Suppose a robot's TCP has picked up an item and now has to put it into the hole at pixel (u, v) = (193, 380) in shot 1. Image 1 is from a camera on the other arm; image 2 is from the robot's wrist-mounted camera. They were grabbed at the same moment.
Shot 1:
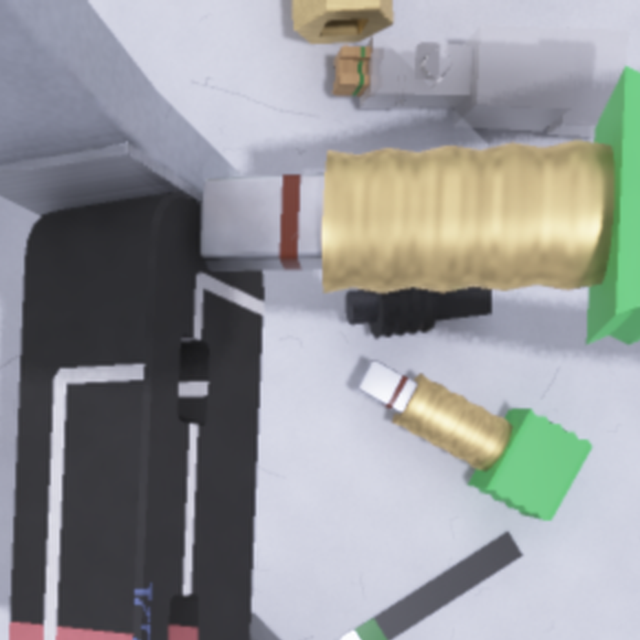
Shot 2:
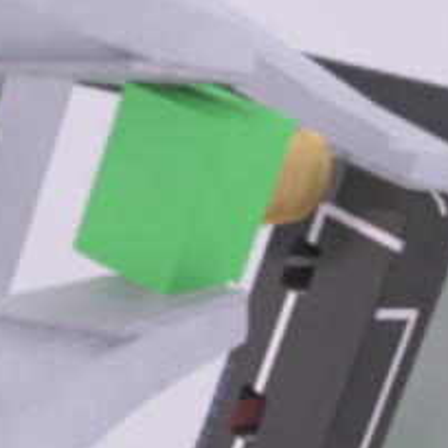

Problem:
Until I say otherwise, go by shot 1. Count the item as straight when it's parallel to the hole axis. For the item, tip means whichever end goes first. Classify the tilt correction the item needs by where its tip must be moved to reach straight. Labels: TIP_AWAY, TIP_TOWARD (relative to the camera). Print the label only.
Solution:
TIP_AWAY

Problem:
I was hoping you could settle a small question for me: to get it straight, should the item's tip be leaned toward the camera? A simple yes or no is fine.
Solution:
No

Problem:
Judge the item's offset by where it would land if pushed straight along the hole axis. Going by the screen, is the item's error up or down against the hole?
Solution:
The error is up on the screen.

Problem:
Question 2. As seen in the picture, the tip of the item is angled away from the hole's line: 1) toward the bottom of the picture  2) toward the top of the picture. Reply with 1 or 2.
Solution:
2

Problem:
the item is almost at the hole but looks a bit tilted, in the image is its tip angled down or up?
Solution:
its tip is angled up.

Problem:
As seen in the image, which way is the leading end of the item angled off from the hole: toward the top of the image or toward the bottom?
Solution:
top
